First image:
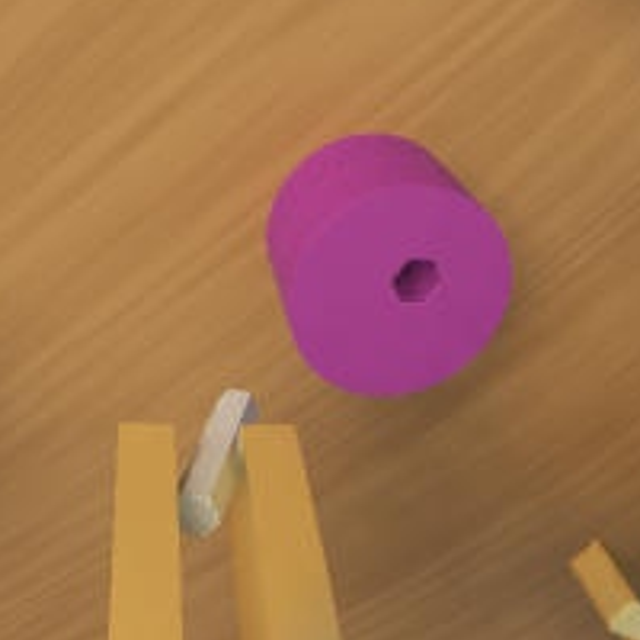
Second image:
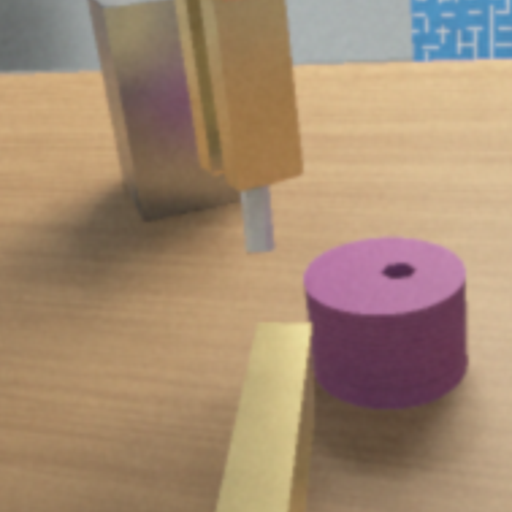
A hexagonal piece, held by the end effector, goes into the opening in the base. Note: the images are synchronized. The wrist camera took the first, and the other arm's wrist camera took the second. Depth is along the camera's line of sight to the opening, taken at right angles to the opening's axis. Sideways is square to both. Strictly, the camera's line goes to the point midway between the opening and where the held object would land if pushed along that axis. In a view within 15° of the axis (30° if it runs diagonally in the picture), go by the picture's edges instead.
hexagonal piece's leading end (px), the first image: (237, 407)
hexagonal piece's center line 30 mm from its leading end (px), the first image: (203, 490)
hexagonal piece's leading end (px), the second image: (260, 251)
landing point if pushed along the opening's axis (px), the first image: (236, 399)
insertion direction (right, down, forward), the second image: [0.10, 0.93, 0.36]
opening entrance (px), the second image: (398, 270)
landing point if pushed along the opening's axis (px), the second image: (261, 259)

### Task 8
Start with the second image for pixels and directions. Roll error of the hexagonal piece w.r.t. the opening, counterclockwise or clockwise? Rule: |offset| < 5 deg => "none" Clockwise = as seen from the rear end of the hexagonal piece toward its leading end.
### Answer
none

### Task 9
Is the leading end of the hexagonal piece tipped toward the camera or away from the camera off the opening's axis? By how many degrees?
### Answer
toward, 20 deg
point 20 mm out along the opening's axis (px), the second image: (394, 203)
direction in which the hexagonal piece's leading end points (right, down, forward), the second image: [0.08, 1.00, 0.02]

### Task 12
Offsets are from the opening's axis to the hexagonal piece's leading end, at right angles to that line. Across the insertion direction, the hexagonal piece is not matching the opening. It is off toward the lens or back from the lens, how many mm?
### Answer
Back from the lens, 15 mm.

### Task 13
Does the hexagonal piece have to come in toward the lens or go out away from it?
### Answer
in
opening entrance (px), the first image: (417, 281)

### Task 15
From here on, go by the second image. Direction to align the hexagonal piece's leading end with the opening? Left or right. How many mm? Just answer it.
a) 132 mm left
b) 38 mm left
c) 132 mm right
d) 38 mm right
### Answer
d

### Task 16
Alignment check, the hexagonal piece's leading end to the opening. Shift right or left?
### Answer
right
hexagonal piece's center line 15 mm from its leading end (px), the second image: (256, 200)
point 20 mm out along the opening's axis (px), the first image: (453, 341)

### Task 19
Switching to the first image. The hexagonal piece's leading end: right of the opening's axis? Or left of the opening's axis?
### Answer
left

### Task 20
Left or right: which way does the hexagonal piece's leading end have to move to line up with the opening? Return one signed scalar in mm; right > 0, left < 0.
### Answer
40
